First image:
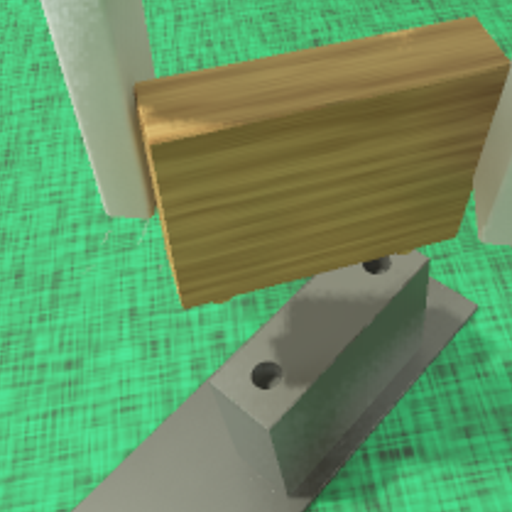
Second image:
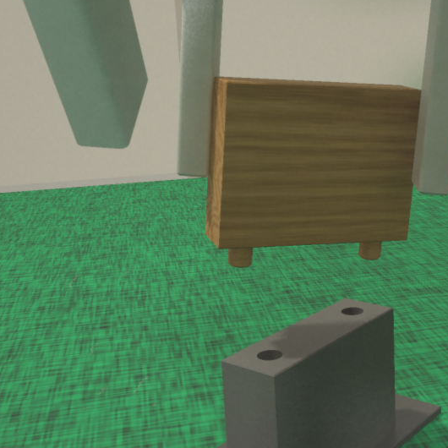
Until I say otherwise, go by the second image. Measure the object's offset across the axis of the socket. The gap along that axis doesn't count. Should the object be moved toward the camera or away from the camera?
away from the camera

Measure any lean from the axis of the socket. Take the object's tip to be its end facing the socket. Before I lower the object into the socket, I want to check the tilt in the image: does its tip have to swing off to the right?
Yes

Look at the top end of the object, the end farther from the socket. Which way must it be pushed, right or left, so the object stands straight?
Left

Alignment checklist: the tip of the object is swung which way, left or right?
left

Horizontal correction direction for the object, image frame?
right

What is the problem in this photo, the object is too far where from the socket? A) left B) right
A
